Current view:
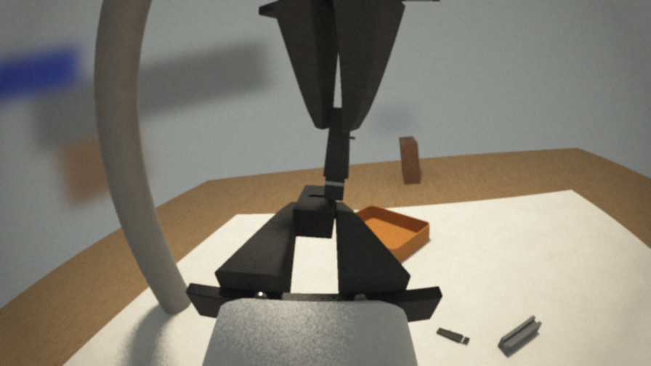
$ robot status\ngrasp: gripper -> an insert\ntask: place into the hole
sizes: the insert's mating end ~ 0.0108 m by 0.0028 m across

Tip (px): [334, 199]
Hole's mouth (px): [318, 196]
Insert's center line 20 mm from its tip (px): [337, 162]
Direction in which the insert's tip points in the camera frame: [-0.07, 0.99, 0.13]
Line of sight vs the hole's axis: 68°
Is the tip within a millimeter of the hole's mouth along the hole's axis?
Yes
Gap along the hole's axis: 0.5 mm
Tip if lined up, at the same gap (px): [318, 195]
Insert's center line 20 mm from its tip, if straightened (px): [335, 163]
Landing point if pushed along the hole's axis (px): [334, 200]
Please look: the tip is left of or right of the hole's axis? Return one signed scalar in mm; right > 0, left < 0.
8.9
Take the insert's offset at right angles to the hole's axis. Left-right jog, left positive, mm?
8.9 mm
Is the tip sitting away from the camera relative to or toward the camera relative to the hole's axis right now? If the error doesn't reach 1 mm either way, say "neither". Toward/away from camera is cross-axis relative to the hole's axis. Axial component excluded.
Toward
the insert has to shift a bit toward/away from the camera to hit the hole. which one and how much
away, 5.6 mm
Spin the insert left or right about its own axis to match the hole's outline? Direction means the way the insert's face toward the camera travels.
Right
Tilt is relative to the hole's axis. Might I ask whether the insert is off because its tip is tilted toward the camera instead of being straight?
Yes
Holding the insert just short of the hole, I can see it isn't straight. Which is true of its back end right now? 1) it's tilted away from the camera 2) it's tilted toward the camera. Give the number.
1
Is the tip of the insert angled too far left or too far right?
Too far left
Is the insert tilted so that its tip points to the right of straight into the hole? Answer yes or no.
no
